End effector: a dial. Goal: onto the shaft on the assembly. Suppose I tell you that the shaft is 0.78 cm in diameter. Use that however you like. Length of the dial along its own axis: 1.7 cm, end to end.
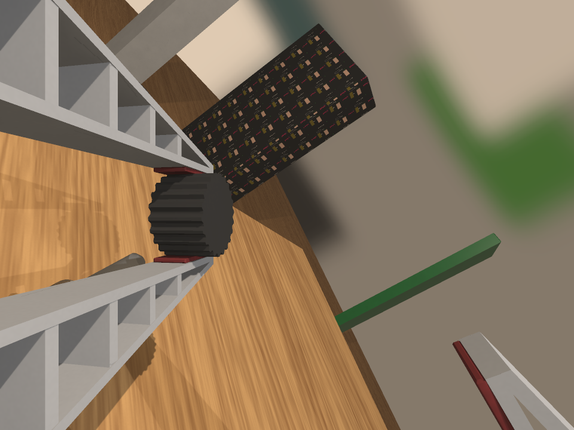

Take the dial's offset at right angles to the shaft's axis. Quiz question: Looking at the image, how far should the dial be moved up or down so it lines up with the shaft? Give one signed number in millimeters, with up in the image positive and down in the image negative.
-8.7 mm

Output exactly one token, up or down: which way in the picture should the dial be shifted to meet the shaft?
down

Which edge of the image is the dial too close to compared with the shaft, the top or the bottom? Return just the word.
top

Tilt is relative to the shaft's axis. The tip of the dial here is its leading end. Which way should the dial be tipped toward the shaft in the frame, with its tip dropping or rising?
dropping

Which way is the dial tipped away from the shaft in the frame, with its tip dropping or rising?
rising

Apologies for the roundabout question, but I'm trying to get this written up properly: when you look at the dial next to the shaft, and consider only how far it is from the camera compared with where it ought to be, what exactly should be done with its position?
Move it farther from the camera

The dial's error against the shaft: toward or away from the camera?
Toward

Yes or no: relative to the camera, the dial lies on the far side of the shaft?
No
